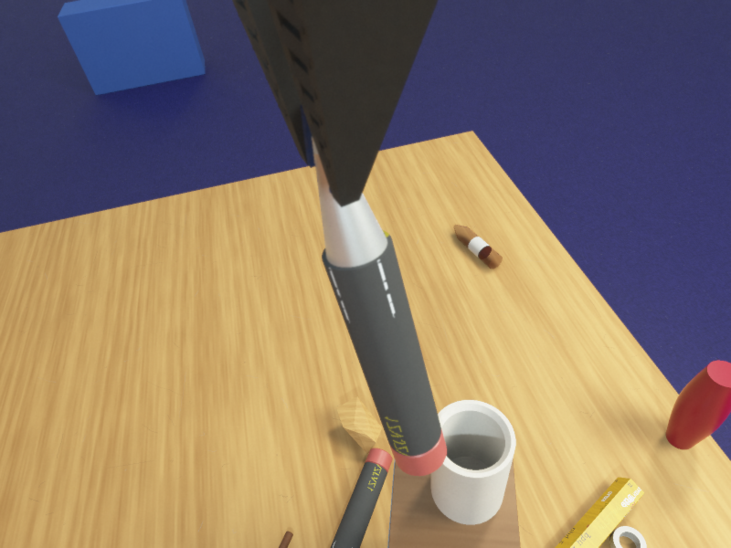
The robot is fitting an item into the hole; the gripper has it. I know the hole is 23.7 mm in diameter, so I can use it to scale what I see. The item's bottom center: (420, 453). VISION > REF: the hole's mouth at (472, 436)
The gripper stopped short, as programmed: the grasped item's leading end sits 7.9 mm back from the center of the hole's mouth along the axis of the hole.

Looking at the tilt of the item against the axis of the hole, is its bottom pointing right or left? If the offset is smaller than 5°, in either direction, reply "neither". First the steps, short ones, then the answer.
Bottom at (420, 453)
50 mm back along its center line: (389, 352)
If it were straight, that would be at (417, 371)
The difference has a component of 31.3 px left
At about 3.53 px/mm, that's 31.3 / 3.53 = 8.9 mm
Its rear end leans asin(8.9 / 50) = 10° that way, so its bottom points right
Answer: Right

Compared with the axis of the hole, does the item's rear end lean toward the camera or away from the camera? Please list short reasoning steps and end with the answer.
Bottom at (420, 453)
50 mm back along its center line: (389, 352)
If it were straight, that would be at (417, 371)
The difference has a component of 20.0 px away from the camera
At about 2.94 px/mm, that's 20.0 / 2.94 = 6.8 mm
Its rear end leans asin(6.8 / 50) = 8° that way, so its bottom points toward the camera
Answer: Away

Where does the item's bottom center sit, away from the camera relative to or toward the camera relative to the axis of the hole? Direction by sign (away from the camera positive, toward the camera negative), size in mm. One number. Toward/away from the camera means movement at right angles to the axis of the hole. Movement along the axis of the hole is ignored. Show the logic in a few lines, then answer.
Bottom at (420, 453), hole at (472, 436)
Gap along the axis ≈ 7.9 mm
Pushed straight in, it lands at (421, 463)
Its miss has a component of 32.1 px toward the camera
Scale that way ≈ 2.61 px/mm
Offset = 32.1 / 2.61 = 12.3 mm
Answer: -12.3
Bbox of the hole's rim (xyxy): [440, 408, 505, 467]
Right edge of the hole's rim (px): (505, 439)
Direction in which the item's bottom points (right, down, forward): [0.25, 0.78, 0.57]
